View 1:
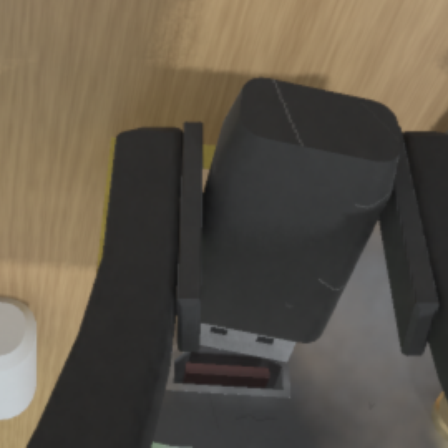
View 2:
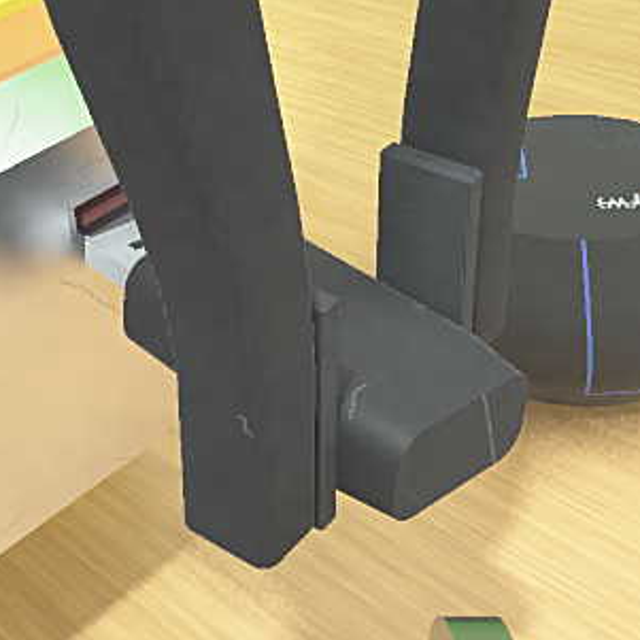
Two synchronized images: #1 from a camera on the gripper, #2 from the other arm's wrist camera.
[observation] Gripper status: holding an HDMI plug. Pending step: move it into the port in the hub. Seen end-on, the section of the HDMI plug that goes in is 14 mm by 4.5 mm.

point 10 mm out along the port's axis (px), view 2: (195, 227)
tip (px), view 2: (135, 236)
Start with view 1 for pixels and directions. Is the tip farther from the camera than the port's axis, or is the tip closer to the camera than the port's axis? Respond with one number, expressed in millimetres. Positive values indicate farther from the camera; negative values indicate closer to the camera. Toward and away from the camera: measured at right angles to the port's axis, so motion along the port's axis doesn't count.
3.6
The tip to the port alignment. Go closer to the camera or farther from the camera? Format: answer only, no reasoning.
closer
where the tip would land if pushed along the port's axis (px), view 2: (125, 231)
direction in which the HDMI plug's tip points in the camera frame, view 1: [-0.18, 0.77, 0.61]
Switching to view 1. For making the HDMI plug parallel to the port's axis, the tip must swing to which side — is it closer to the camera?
no
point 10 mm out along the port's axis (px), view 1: (238, 334)
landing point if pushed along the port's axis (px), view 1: (234, 342)
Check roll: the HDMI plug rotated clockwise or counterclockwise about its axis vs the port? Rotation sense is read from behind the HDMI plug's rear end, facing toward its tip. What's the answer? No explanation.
clockwise
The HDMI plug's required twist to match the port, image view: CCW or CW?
CCW
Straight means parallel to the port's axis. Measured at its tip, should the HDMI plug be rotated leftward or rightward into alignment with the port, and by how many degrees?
Rightward, 2°
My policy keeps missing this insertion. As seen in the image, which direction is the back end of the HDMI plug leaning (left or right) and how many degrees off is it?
Right, 2 degrees
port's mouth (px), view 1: (228, 367)
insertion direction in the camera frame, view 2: [-0.66, -0.23, 0.71]
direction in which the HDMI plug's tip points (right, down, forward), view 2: [-0.62, -0.35, 0.70]
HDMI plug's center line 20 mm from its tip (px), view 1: (270, 248)
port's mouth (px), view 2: (127, 200)
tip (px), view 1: (236, 337)
